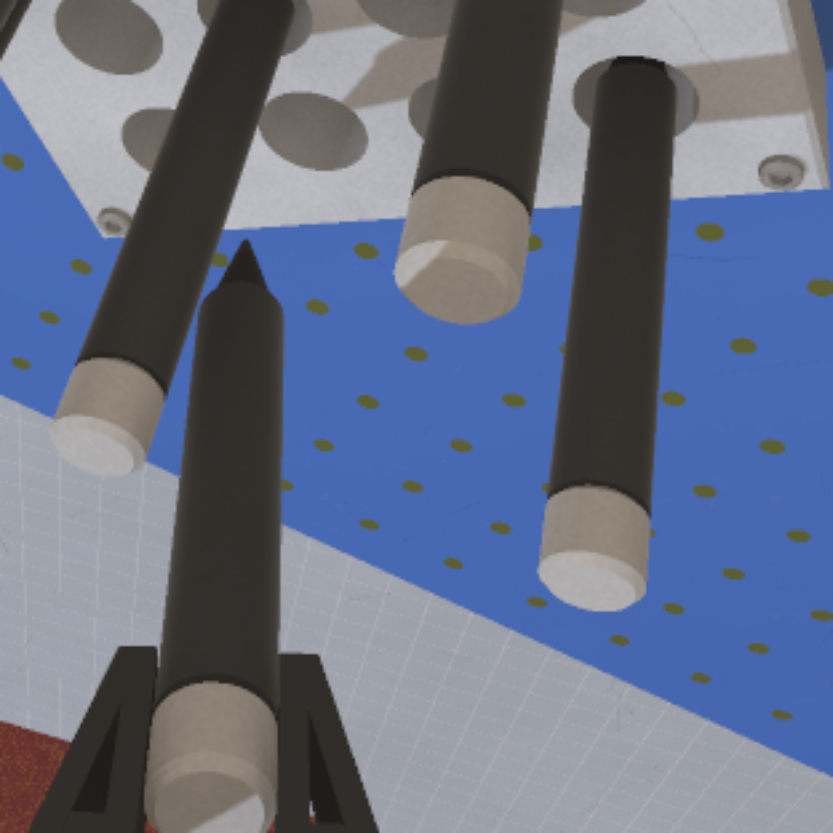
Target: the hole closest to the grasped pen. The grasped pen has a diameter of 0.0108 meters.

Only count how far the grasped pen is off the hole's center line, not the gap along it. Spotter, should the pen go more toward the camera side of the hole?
No
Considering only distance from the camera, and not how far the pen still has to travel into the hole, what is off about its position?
It is too close to the camera
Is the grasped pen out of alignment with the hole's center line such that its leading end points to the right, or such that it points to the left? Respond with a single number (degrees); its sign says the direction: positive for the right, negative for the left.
-7.3
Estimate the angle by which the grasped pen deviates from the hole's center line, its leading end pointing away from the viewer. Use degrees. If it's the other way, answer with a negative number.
+24.0
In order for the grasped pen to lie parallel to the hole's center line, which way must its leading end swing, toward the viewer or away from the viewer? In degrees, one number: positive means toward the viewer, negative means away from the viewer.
+24.0
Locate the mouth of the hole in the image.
(312, 132)
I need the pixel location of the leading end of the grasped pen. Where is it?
(245, 242)
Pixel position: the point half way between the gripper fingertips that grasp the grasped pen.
(218, 681)
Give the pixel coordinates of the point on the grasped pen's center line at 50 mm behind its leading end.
(230, 478)
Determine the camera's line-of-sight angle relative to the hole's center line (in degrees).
48.3 deg
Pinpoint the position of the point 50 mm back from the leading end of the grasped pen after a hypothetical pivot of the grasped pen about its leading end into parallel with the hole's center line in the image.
(137, 581)
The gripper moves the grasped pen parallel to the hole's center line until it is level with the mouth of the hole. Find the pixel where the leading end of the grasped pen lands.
(286, 116)
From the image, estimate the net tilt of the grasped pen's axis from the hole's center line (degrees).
25.0 deg
